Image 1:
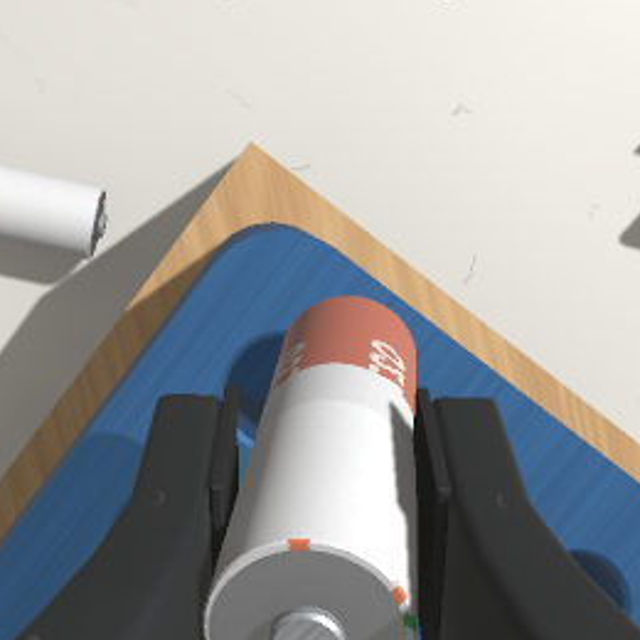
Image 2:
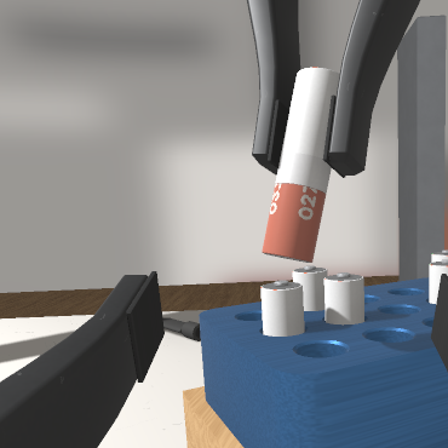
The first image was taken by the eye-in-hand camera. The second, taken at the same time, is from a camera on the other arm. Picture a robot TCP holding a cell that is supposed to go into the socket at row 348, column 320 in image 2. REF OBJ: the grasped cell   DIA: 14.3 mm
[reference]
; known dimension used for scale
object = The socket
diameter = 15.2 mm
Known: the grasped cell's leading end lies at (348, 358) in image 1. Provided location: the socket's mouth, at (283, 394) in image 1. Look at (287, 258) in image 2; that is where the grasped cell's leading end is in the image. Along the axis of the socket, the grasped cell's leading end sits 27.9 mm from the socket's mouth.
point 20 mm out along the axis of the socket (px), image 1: (292, 424)
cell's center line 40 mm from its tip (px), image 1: (319, 556)
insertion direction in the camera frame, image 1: [-0.05, -0.18, 0.98]
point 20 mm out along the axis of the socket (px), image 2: (318, 281)
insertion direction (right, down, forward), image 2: [0.05, 0.99, 0.16]
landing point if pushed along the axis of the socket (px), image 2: (291, 355)
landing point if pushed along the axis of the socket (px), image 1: (325, 327)
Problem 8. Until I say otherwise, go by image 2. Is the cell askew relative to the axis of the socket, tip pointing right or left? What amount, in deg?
left, 14°
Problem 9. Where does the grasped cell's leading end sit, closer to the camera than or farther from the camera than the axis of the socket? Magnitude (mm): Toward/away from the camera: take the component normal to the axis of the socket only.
closer, 5.7 mm
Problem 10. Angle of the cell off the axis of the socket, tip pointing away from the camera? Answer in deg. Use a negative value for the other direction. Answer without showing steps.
-8
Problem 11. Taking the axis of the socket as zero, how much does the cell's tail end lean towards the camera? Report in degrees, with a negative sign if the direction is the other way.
-8
